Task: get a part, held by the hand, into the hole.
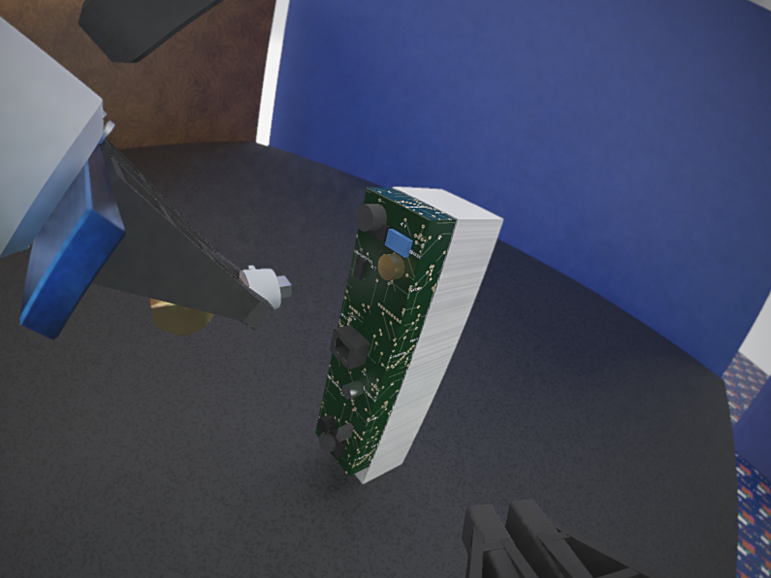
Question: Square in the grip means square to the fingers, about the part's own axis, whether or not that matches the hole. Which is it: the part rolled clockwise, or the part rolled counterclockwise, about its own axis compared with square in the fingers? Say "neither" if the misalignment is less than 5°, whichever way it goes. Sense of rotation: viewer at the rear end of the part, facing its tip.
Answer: neither
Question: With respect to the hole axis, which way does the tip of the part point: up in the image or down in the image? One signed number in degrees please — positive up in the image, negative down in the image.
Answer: -1
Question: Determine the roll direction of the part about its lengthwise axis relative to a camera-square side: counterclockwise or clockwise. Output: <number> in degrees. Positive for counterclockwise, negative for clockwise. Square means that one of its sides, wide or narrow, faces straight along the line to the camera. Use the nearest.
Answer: -32
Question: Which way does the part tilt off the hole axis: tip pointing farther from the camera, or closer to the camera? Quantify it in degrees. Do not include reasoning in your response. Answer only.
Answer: 9° closer
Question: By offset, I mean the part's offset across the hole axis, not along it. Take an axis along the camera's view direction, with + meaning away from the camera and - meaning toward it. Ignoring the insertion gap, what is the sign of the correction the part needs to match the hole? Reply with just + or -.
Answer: -
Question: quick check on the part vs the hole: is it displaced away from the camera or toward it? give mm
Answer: away from the camera, 14 mm
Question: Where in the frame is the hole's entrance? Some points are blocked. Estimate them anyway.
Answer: (341, 349)
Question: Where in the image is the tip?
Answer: (287, 286)
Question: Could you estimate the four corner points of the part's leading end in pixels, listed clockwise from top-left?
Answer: (284, 275), (291, 285), (291, 296), (284, 287)
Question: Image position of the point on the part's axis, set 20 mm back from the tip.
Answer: (230, 295)
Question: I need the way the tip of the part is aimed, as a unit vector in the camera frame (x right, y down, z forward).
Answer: [0.90, -0.19, 0.39]
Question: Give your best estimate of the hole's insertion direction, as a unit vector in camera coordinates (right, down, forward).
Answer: [0.83, -0.20, 0.52]
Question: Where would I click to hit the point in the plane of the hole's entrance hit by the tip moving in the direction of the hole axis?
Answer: (304, 283)
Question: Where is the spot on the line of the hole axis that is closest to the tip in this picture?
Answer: (324, 353)
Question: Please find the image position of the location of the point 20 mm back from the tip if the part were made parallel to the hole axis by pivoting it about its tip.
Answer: (233, 295)
